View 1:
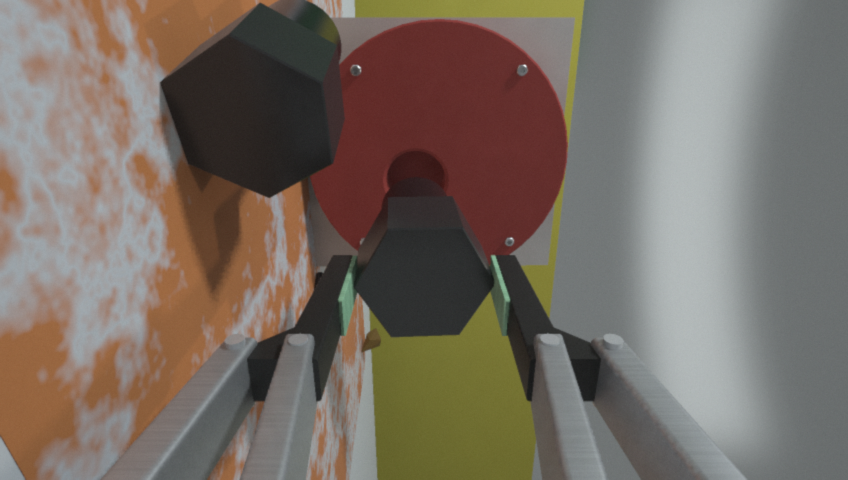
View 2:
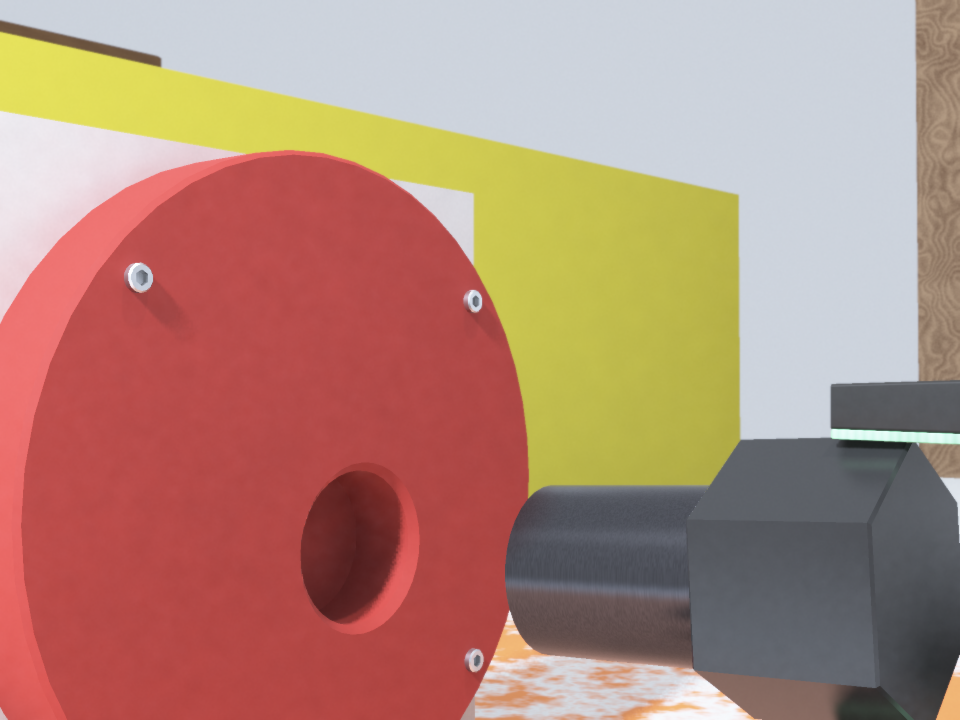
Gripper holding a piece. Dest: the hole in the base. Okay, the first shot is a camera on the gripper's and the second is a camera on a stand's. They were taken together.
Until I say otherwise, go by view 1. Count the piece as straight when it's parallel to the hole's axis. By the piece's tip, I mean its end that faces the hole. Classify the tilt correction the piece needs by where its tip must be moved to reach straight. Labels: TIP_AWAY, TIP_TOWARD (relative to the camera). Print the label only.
TIP_AWAY
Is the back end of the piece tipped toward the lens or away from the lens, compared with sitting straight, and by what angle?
Away from the lens, 2°
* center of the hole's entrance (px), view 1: (415, 180)
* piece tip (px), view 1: (415, 210)
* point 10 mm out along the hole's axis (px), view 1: (415, 185)
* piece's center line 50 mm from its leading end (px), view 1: (422, 259)
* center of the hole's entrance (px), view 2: (362, 547)
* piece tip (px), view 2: (554, 569)
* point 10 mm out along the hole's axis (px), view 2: (397, 551)
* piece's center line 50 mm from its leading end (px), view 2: (806, 581)
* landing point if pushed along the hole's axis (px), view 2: (361, 547)
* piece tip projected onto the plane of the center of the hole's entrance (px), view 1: (415, 180)
